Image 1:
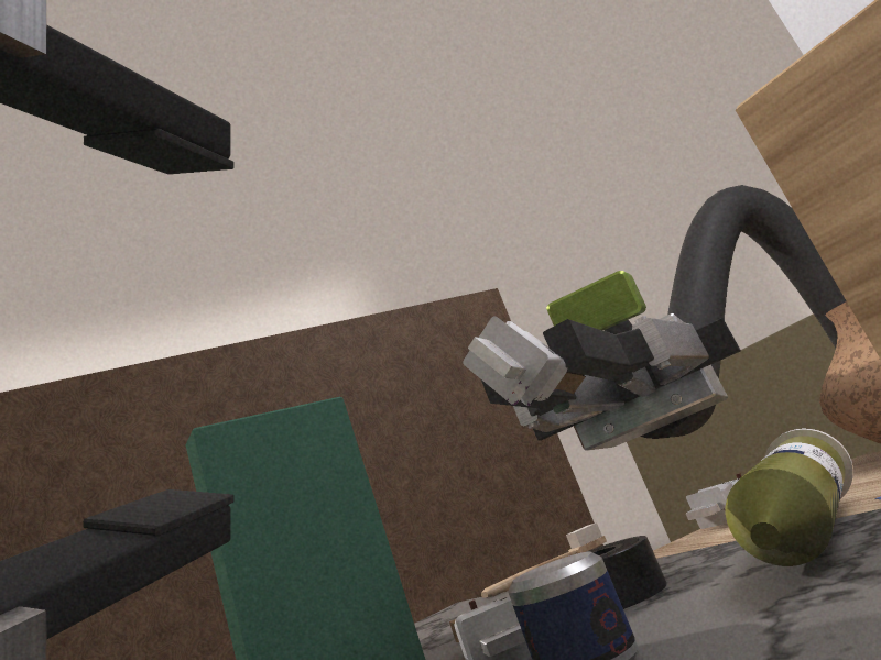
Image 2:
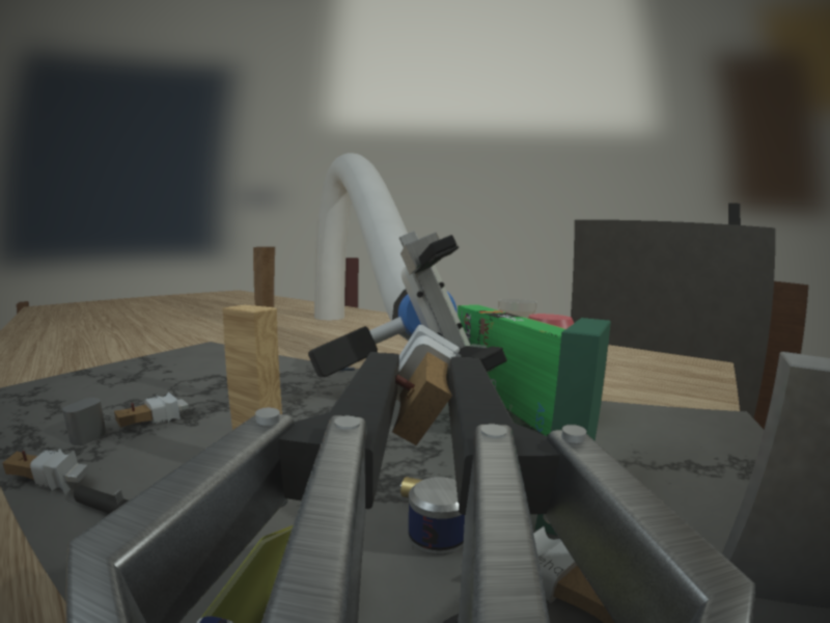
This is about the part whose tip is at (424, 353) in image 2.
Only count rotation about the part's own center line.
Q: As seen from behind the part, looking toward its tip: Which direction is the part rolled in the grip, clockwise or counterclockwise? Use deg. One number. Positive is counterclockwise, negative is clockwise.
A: -29
